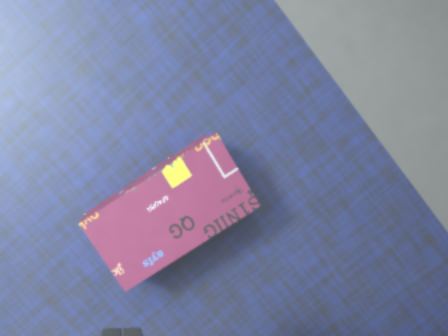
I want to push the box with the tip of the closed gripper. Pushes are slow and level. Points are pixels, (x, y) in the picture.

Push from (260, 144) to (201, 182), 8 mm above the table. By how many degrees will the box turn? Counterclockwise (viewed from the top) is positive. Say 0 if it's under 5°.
0
